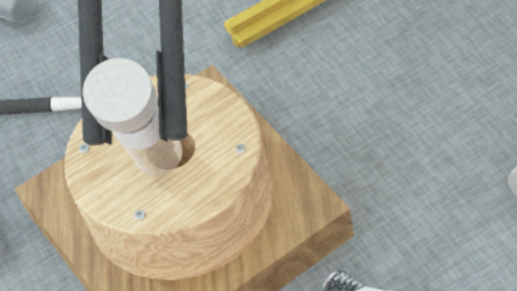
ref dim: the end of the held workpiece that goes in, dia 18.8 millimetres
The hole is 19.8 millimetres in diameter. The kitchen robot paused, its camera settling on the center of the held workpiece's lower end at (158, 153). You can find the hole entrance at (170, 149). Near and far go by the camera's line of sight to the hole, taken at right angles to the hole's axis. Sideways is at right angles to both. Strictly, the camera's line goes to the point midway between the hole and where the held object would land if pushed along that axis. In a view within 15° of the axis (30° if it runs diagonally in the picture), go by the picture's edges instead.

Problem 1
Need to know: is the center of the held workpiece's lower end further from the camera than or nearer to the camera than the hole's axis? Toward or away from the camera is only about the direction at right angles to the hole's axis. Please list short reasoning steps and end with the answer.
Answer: Tip at (158, 153), hole at (170, 149)
Gap along the axis ≈ 8.6 mm
Pushed straight in, it lands at (163, 165)
Its miss has a component of 13.0 px nearer to the camera
Scale that way ≈ 2.01 px/mm
Offset = 13.0 / 2.01 = 6.5 mm
Answer: nearer
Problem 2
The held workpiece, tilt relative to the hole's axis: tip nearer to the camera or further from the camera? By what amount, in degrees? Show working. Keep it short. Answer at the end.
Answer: Tip at (158, 153)
50 mm back along its center line: (131, 112)
If it were straight, that would be at (129, 75)
The difference has a component of 32.2 px nearer to the camera
At about 2.17 px/mm, that's 32.2 / 2.17 = 14.8 mm
Its top leans asin(14.8 / 50) = 17° that way, so its tip points further from the camera
Answer: 17 degrees further
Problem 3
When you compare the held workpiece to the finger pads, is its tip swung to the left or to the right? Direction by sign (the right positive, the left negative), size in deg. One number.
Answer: -1
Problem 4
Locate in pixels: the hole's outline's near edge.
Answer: (177, 167)
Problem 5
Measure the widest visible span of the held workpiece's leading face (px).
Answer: 44
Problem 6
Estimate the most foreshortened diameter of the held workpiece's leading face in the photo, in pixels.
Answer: 40
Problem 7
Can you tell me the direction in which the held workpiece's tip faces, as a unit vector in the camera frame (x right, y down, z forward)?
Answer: [-0.02, 0.29, 0.96]
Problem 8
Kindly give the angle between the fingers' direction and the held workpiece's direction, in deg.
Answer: 79
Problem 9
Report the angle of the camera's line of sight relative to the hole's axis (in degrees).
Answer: 37
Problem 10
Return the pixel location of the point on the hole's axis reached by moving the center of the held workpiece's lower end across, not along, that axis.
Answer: (166, 136)
